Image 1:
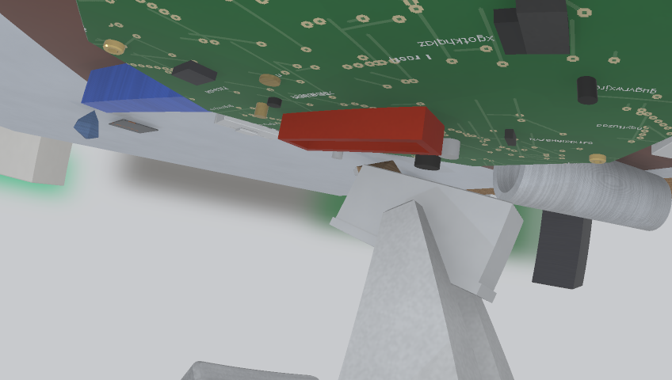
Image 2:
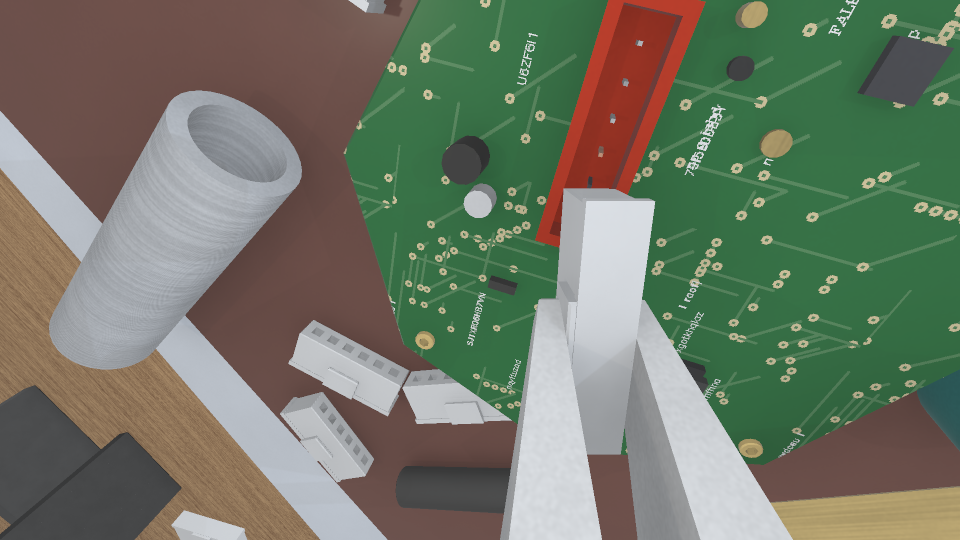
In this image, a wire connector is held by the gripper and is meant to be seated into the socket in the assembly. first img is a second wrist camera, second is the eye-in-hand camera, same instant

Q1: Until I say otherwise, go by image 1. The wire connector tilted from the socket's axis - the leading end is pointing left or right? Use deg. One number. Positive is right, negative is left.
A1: 17
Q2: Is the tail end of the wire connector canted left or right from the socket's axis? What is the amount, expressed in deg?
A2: 17° left
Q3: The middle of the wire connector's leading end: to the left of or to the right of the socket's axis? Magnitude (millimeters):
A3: 20.6 mm right
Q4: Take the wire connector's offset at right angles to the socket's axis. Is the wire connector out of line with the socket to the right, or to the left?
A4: right
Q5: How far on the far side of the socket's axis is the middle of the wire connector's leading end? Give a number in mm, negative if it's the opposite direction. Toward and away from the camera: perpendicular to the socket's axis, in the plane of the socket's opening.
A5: -15.6
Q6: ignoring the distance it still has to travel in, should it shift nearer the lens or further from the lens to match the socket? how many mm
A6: further from the lens, 15.6 mm
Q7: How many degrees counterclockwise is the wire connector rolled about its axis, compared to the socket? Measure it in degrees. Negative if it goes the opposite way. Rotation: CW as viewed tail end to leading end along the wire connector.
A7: 13
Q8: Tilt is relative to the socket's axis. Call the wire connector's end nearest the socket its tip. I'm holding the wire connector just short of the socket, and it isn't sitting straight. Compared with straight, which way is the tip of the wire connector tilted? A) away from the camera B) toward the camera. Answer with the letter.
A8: A
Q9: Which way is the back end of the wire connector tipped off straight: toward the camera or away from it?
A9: The back end is tipped toward the camera.
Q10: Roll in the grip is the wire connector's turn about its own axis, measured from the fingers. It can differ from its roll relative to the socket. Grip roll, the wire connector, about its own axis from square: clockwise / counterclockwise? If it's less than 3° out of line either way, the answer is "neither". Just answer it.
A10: neither
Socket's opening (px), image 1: [353, 145]
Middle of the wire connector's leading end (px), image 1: [436, 188]
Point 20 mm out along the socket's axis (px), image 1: [340, 221]
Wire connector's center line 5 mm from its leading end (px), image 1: [426, 209]
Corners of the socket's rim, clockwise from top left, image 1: [288, 141], [416, 142], [429, 152], [307, 148]
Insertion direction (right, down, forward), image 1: [0.17, -0.98, 0.08]
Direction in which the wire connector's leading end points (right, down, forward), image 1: [0.46, -0.88, 0.11]
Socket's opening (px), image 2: [606, 140]
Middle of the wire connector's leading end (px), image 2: [579, 296]
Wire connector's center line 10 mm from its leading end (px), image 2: [593, 320]
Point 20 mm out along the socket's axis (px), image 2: [607, 172]
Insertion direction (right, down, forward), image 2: [0.24, -0.47, 0.85]
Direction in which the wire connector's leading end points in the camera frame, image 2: [-0.01, -0.32, 0.95]
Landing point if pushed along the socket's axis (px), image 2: [581, 271]
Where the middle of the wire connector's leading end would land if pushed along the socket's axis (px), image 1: [441, 143]
